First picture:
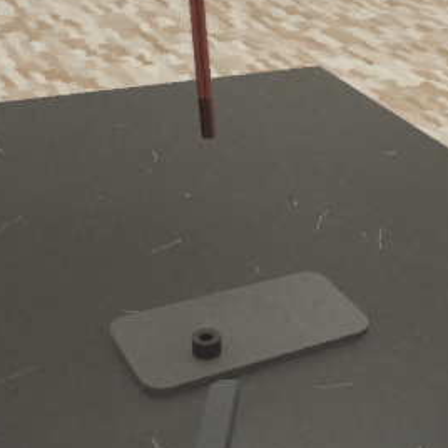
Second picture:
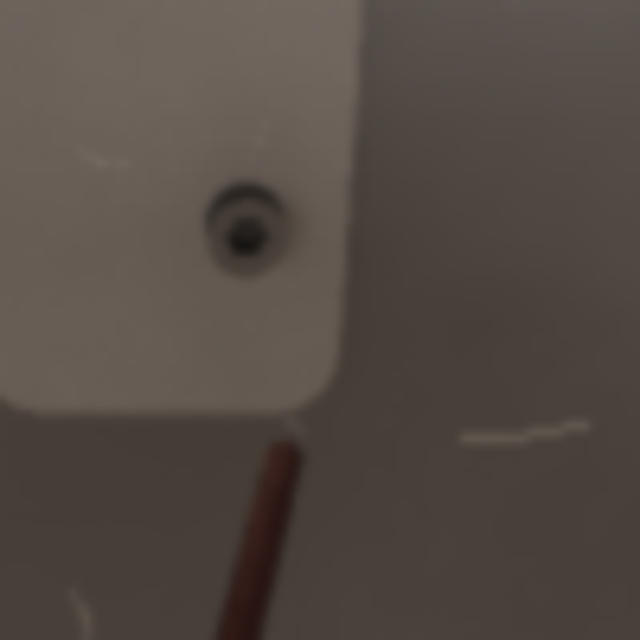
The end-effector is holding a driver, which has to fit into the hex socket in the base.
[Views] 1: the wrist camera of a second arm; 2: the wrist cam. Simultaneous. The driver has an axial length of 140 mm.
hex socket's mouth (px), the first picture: x=206, y=336
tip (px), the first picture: x=208, y=137
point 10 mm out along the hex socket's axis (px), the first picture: x=205, y=307
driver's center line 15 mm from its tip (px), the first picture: x=203, y=76
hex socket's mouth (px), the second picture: x=247, y=239
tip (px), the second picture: x=284, y=456
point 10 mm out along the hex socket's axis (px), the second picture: x=252, y=274
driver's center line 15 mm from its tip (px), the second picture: x=265, y=530
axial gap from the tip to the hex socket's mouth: 60.5 mm
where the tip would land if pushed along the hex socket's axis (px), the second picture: x=247, y=209
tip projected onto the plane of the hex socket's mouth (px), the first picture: x=216, y=333
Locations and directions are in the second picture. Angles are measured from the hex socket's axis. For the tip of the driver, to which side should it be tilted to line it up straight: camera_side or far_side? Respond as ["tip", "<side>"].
["tip", "camera_side"]
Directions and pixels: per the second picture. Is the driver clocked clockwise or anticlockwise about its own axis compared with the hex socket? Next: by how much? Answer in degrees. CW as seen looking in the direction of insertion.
Hard to tell from this view: probably between 4.0° clockwise and 39.0° anticlockwise. I'd look again from closer, or from another side.
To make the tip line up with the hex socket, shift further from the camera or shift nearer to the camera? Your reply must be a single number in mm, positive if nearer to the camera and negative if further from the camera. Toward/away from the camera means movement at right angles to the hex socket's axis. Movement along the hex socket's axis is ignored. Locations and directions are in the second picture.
-3.1
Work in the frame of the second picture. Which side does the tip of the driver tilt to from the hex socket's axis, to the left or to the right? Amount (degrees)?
right, 9.3°
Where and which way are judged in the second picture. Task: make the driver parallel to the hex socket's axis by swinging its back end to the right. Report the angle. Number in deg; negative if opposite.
9.3
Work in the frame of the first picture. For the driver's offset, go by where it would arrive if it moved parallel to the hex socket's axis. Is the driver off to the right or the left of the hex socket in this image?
The right
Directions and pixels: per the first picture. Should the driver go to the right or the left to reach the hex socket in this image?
The left
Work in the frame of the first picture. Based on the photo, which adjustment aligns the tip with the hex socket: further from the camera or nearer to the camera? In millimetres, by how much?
nearer, 1.3 mm
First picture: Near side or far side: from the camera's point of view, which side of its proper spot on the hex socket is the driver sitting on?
Far side
